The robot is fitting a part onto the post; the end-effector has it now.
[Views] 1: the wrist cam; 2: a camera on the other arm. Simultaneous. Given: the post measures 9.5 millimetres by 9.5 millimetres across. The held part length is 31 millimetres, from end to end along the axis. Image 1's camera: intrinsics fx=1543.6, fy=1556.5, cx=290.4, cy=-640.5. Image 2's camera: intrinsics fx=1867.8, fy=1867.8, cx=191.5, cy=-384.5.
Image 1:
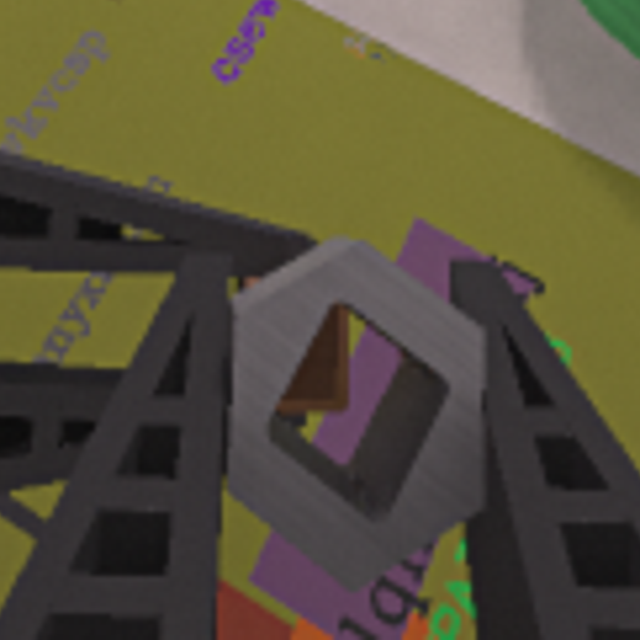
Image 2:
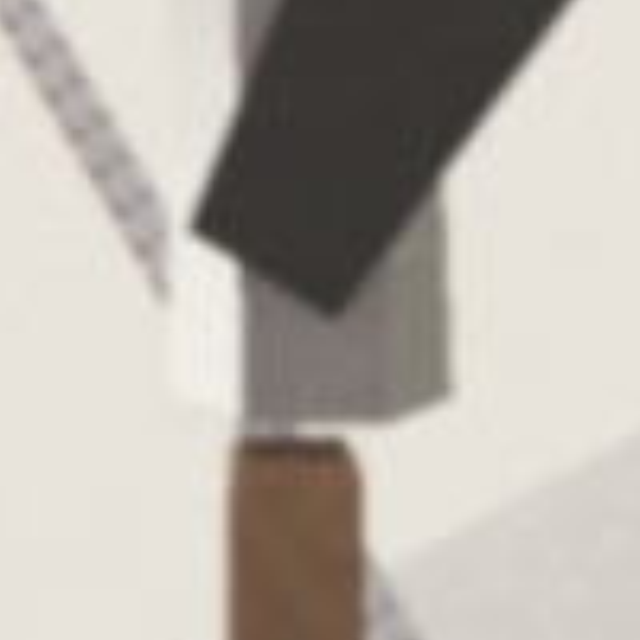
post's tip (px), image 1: (296, 350)
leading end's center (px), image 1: (327, 373)
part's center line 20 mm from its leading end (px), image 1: (345, 393)
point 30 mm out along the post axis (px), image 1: (307, 390)
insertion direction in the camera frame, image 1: [-0.02, 0.47, 0.88]
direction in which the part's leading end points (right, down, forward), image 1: [-0.05, 0.49, 0.87]
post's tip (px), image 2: (293, 447)
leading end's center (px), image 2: (311, 401)
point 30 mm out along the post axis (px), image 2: (296, 17)
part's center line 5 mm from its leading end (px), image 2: (310, 329)
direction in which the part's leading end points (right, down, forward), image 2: [0.01, 0.97, -0.22]
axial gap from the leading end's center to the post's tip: 3 mm
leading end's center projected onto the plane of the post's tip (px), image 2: (311, 439)
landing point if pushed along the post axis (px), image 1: (326, 369)
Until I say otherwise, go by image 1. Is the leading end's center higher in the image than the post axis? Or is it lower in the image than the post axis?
lower
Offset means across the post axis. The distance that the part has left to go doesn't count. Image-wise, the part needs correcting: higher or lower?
Higher
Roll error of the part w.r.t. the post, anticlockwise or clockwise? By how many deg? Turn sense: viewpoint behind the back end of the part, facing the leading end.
32° clockwise
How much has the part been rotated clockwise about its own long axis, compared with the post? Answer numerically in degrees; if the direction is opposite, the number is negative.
+32
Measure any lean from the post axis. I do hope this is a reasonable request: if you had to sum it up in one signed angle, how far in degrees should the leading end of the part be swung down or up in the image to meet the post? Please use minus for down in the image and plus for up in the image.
+2°
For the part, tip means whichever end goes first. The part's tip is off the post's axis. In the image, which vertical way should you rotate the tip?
Up
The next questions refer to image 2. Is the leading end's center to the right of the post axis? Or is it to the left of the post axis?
right
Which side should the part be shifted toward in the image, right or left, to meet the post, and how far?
Left, 1 mm
